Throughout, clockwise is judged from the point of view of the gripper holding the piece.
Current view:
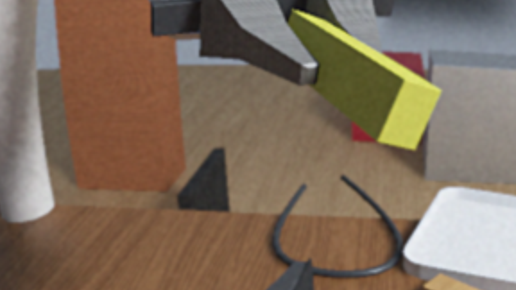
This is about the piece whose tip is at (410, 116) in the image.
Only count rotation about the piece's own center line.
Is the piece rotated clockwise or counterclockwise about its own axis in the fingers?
Counterclockwise

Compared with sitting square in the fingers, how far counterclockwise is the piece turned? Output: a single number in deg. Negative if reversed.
21

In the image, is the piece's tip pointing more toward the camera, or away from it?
Toward
